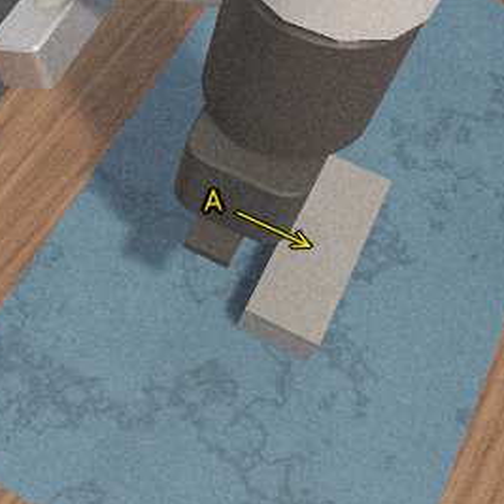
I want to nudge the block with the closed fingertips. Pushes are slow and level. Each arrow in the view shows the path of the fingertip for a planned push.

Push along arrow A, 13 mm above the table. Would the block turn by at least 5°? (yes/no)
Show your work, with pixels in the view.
The push goes from (237, 212) to (308, 245).
In the view, it goes mostly right.
The center of mass is at (315, 252).
The push's line passes through the center of mass.
Pushing right, through the center of mass, slides it with almost no turn.
Answer: no
